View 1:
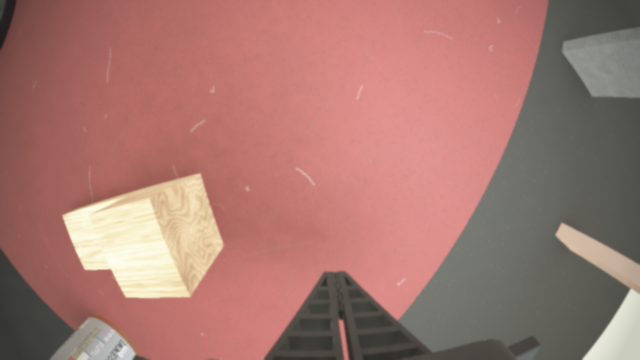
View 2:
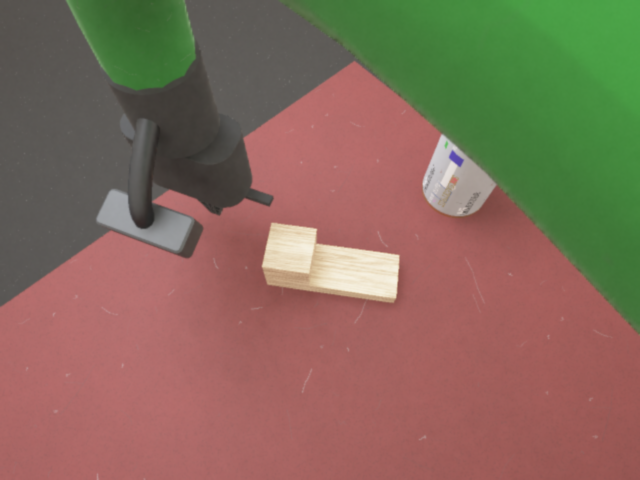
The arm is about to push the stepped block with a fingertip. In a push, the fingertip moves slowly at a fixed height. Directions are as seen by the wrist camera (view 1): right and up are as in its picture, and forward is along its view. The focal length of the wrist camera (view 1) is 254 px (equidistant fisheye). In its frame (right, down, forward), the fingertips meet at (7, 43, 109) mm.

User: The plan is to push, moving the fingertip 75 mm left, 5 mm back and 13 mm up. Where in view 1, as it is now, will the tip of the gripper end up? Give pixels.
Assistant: (175, 243)

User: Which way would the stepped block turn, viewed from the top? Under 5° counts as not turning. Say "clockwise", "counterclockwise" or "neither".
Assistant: neither

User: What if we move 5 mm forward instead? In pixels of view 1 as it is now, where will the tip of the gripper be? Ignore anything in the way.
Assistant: (334, 272)

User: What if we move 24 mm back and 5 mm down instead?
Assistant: (337, 311)

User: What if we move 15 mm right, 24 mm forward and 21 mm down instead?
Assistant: (358, 294)
